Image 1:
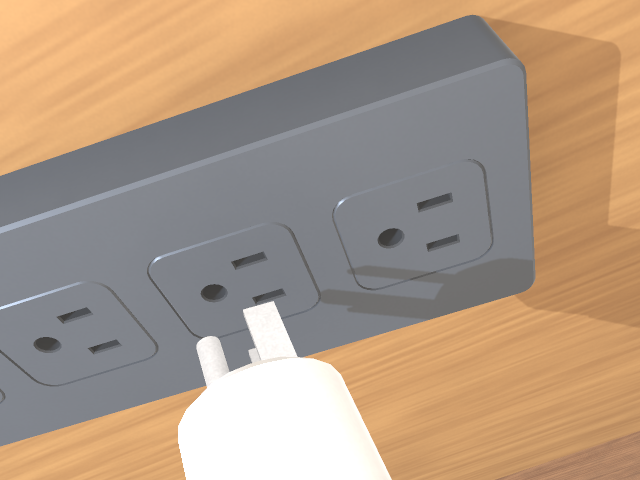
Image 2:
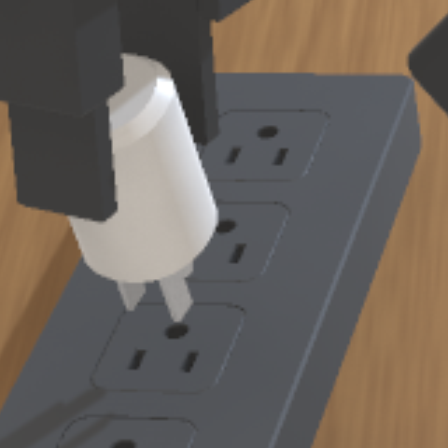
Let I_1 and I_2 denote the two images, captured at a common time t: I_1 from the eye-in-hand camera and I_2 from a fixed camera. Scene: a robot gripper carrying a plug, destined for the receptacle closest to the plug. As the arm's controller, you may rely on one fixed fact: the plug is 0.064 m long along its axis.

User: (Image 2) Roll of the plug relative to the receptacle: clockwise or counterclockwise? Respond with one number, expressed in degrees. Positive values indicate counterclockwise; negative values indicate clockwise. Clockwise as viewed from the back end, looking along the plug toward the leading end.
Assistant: -16

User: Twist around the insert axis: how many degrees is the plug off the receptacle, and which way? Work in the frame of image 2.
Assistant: 16°, clockwise

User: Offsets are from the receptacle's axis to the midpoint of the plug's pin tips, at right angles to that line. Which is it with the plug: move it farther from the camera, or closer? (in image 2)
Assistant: Move it farther from the camera, 1.2 mm.

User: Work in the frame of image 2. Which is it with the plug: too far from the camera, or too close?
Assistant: Too close to the camera, 1.2 mm.

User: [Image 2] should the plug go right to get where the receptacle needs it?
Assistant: no

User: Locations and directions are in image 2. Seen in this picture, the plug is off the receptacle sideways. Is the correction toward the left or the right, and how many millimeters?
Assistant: Toward the left, 2.7 mm

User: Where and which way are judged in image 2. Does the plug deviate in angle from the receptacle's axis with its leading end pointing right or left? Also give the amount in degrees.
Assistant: 7° right

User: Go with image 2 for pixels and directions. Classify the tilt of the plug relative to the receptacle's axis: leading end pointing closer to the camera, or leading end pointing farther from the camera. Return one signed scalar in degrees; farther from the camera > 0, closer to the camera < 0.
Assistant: 11

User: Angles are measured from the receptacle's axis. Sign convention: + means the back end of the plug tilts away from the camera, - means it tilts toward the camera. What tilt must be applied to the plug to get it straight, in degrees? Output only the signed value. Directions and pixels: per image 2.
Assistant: +11
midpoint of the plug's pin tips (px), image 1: (236, 334)
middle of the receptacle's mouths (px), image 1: (238, 285)
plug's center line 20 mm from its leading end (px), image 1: (264, 416)
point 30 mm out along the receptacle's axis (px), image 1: (244, 401)
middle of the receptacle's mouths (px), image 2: (169, 346)
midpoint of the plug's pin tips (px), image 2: (171, 290)
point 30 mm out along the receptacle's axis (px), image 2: (150, 239)
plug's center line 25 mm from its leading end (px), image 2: (144, 215)
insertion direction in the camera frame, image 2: [0.08, 0.91, 0.40]
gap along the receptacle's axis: 16.1 mm
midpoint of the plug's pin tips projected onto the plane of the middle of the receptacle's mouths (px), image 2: (181, 347)
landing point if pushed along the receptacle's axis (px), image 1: (233, 277)

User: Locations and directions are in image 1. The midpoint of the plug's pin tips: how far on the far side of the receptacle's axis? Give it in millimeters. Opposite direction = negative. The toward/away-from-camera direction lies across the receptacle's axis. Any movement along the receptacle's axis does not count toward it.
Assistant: -2.8

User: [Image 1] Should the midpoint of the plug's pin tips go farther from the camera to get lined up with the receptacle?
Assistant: yes

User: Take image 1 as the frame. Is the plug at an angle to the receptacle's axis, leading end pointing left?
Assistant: yes

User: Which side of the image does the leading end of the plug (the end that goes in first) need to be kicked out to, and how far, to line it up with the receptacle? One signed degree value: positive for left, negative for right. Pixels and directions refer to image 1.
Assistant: -13°
